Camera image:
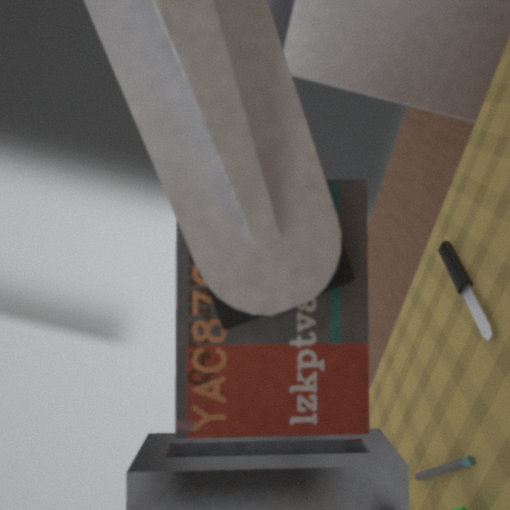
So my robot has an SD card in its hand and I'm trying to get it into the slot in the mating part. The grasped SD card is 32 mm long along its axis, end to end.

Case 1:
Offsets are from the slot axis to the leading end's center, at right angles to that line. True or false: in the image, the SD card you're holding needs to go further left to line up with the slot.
True

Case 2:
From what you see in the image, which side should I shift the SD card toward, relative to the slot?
The left

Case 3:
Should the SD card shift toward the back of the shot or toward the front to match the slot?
Toward the back

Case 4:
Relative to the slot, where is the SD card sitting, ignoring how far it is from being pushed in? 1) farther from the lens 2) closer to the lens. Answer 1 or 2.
2

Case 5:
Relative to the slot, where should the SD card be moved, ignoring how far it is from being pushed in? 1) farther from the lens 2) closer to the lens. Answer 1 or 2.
1
